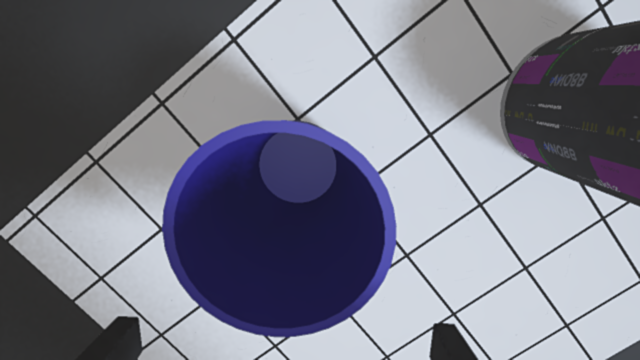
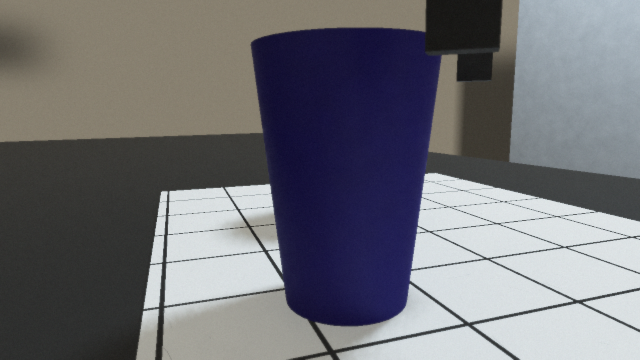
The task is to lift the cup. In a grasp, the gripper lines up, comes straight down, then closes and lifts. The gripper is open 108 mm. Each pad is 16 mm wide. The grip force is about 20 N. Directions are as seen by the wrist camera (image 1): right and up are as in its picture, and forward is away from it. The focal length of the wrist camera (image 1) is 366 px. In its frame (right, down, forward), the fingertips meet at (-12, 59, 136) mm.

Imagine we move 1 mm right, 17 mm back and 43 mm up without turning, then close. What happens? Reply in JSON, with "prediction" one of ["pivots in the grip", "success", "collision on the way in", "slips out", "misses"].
{"prediction": "success"}

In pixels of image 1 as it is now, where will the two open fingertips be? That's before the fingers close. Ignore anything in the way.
(117, 223) and (448, 230)

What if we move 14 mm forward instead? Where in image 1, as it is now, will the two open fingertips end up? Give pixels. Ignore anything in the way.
(157, 320) and (420, 326)

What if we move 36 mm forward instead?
(178, 302) and (407, 307)
